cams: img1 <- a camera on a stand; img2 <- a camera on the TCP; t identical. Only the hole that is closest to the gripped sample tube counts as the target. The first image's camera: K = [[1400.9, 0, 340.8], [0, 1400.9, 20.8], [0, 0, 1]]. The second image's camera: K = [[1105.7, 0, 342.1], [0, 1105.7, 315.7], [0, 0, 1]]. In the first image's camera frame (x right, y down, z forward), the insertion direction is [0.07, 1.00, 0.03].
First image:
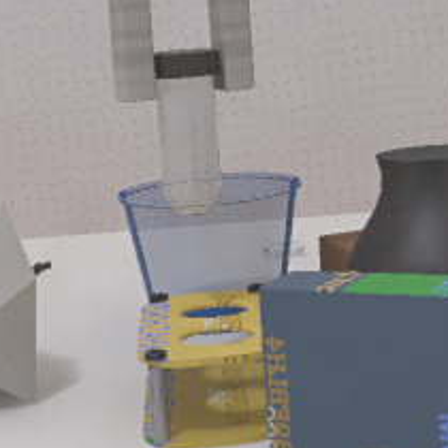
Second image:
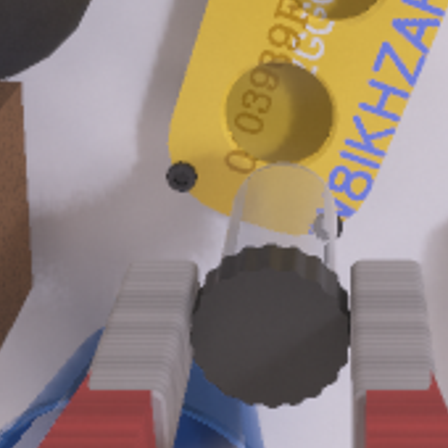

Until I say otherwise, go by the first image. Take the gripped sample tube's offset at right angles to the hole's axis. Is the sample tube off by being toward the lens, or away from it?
Away from the lens, 3 mm.
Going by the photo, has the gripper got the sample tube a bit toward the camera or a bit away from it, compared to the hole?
A bit away from the camera, 3 mm.
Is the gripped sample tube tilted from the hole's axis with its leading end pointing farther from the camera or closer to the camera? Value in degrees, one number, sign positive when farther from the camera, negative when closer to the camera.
1
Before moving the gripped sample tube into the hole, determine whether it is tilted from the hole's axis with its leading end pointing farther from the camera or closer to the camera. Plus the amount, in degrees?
farther, 1 degree
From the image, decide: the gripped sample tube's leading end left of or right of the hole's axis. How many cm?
left, 0.4 cm
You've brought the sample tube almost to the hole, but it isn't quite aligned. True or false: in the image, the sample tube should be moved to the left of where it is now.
False
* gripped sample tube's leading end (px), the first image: [194, 214]
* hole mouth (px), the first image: [214, 308]
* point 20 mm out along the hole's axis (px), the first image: [209, 245]
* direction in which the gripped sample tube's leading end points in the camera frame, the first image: [0.07, 1.00, 0.05]
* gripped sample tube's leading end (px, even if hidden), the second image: [286, 194]
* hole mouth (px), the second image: [278, 116]
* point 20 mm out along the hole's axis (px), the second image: [273, 153]
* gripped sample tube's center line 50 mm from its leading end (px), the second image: [270, 334]
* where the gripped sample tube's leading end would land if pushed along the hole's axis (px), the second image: [293, 135]
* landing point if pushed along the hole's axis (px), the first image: [201, 307]
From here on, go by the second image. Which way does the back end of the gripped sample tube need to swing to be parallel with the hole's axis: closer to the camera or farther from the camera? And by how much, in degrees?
farther, 1 degree
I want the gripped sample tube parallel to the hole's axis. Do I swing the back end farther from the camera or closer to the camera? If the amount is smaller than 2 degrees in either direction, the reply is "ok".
ok
